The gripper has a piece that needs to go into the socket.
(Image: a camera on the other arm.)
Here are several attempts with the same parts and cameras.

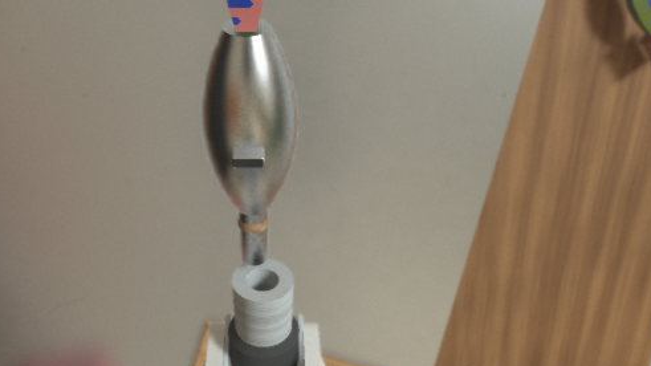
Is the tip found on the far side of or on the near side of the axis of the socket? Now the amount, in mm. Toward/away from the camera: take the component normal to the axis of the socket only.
Far side, 2.9 mm
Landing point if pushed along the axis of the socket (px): [254, 268]
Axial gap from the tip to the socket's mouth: 2.7 mm

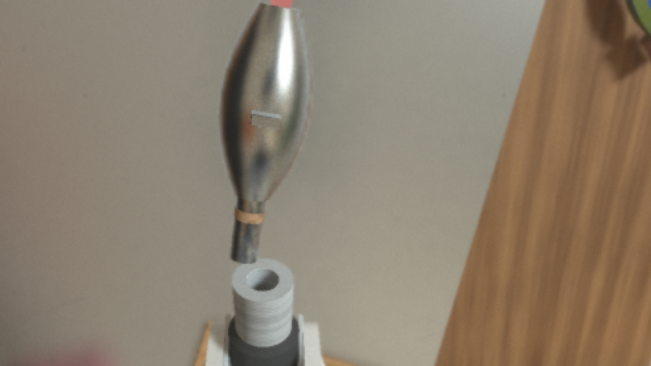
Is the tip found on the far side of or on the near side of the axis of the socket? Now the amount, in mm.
Far side, 1.6 mm
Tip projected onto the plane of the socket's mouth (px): [243, 273]
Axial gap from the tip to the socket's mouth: 3.7 mm

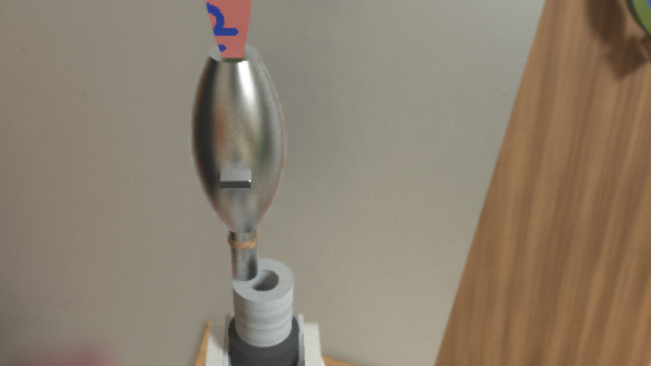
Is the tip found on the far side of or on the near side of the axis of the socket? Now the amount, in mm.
Far side, 1.7 mm
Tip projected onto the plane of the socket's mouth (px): [244, 273]
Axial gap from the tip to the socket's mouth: 0.3 mm

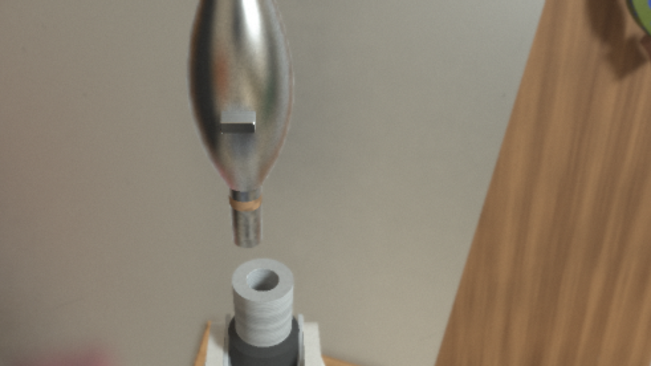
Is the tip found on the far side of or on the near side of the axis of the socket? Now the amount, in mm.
Near side, 0.1 mm
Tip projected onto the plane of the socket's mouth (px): [249, 280]
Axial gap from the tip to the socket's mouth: 9.2 mm

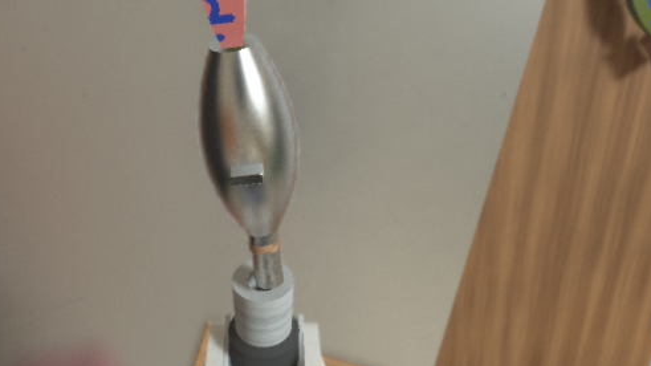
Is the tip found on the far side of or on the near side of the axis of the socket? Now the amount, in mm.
Near side, 2.7 mm
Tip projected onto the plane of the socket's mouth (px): [270, 290]
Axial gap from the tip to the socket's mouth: 2.5 mm

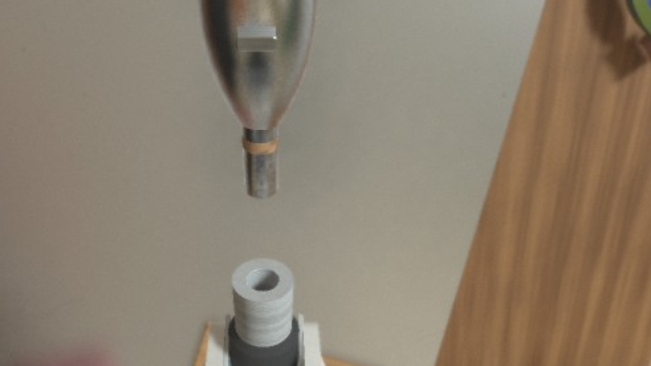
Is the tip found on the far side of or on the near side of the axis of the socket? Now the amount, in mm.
0.0 mm
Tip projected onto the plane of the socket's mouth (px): [262, 279]
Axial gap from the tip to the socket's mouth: 18.3 mm

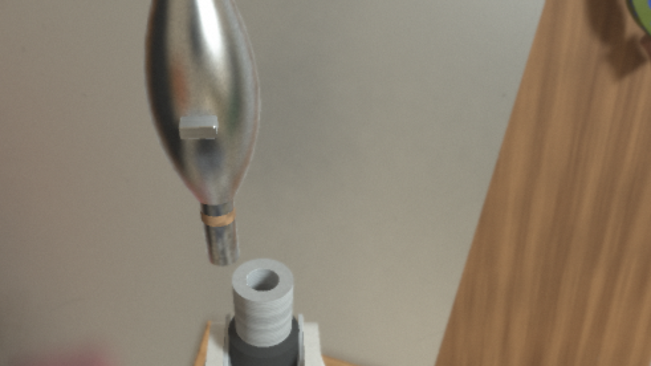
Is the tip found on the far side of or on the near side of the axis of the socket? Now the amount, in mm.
Near side, 5.8 mm
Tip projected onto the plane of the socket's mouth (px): [228, 305]
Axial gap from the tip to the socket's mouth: 10.8 mm

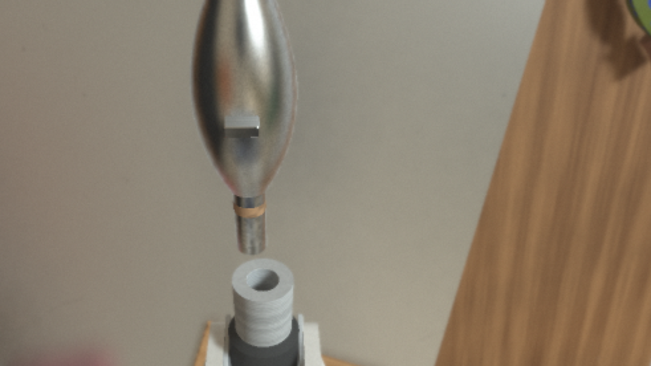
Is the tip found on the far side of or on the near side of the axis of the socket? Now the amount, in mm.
Near side, 1.3 mm
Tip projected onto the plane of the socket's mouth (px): [253, 285]
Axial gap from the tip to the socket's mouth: 8.8 mm
